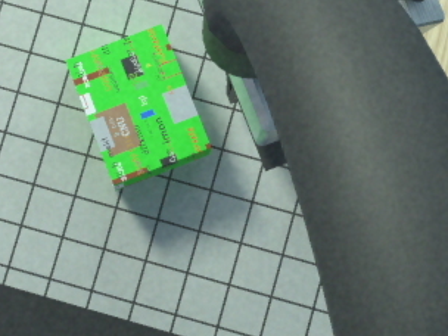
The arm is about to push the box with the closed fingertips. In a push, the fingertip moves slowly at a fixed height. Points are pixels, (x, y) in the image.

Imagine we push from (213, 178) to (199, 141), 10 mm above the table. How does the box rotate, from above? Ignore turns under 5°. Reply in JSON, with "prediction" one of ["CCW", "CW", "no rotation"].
{"prediction": "CCW"}
